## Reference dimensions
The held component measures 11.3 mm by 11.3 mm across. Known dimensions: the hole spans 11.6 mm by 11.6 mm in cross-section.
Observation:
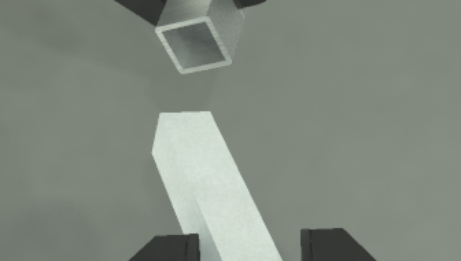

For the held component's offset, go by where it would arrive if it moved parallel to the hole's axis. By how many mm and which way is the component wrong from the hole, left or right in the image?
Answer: 3 mm right
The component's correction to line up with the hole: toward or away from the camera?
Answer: Toward
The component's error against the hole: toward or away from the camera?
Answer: Away
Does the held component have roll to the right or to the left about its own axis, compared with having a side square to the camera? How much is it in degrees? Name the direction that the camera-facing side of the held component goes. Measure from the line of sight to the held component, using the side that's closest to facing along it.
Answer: 28° right
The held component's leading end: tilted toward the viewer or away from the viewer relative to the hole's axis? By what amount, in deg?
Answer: 11° away
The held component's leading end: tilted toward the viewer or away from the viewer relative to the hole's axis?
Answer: away
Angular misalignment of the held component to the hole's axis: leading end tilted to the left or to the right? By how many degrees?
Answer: 28° left
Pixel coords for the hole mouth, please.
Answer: [193, 46]
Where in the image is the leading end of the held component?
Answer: [180, 132]
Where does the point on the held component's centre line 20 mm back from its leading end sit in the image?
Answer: [208, 196]
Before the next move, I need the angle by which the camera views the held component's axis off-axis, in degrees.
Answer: 45
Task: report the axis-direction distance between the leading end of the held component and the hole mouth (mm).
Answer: 23
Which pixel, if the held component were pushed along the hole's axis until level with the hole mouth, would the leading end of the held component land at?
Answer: [203, 64]
